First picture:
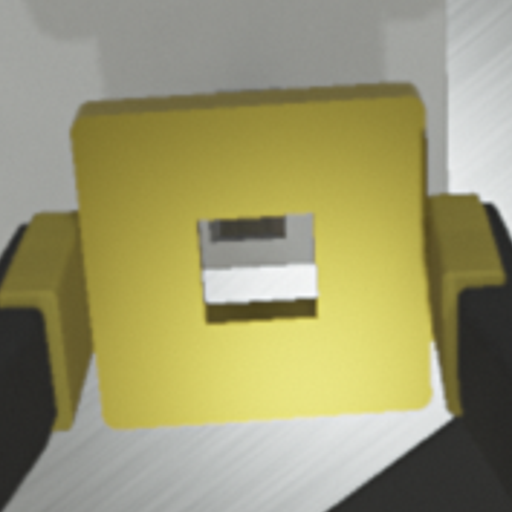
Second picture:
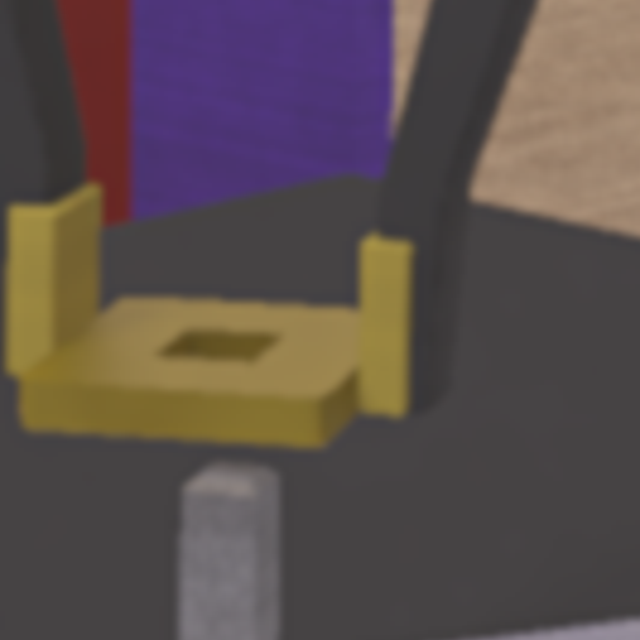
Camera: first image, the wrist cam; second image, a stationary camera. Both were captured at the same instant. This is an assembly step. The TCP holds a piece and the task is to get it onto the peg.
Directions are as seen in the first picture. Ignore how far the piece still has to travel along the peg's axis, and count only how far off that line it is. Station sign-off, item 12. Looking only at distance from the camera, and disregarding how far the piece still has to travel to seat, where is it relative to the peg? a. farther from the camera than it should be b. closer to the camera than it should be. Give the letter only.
a

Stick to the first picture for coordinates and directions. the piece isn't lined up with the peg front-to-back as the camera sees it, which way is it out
back, away from the camera

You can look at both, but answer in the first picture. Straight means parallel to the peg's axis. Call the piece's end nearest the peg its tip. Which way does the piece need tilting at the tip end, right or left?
Right

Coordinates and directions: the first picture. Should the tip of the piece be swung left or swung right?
It should be swung right.

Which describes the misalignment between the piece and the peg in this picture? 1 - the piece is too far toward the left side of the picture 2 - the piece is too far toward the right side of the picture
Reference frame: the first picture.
2
